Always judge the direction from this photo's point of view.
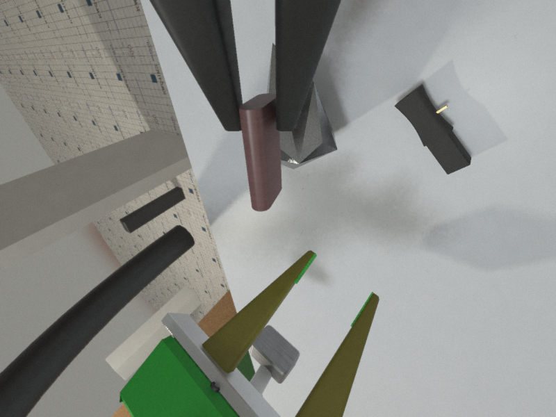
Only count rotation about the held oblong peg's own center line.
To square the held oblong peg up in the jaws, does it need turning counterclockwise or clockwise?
Counterclockwise
